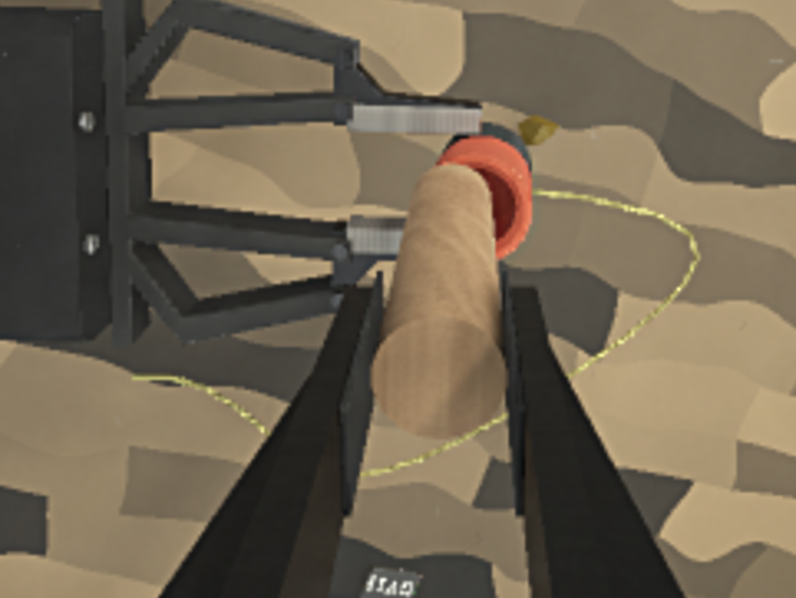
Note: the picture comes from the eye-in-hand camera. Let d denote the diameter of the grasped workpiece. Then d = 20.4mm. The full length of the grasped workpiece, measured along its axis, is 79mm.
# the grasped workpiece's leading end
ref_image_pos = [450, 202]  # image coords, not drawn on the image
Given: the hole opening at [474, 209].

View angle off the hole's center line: 17 degrees
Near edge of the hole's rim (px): [487, 171]
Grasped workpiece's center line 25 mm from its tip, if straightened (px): [438, 233]
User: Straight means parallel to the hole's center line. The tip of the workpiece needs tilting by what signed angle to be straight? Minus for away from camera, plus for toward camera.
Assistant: -2°
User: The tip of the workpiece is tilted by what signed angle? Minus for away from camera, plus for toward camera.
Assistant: +2°
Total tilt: 6 degrees
